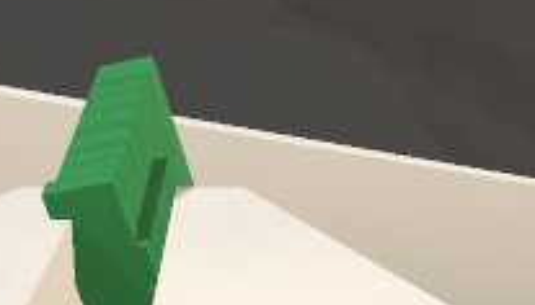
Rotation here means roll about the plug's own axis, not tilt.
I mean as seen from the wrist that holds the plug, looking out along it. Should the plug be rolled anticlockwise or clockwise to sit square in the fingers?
Clockwise

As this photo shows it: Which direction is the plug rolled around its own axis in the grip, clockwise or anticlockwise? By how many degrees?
15.3° anticlockwise
